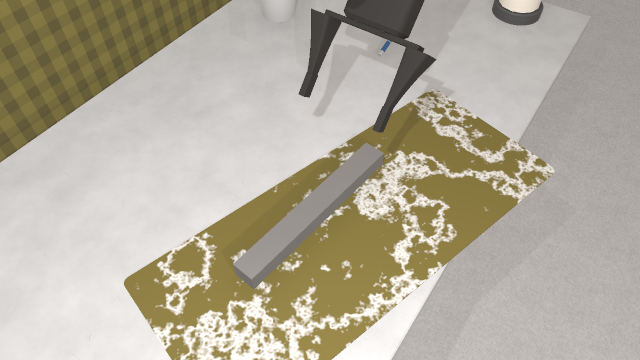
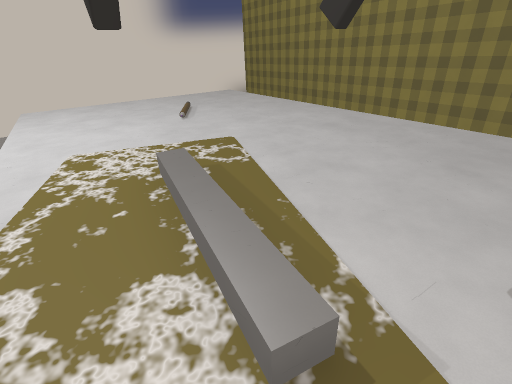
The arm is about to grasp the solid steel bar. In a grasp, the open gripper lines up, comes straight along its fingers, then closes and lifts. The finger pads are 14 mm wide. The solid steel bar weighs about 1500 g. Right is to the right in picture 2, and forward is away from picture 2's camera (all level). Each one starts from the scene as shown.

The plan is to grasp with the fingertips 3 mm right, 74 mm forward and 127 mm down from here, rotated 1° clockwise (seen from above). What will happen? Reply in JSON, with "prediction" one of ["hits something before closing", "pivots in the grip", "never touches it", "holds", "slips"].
{"prediction": "hits something before closing"}

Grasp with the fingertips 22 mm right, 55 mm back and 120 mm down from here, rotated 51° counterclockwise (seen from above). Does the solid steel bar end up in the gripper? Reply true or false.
false

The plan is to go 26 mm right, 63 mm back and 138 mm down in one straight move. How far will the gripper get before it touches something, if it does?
About 143 mm

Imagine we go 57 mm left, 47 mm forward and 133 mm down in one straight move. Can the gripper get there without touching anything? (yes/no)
no
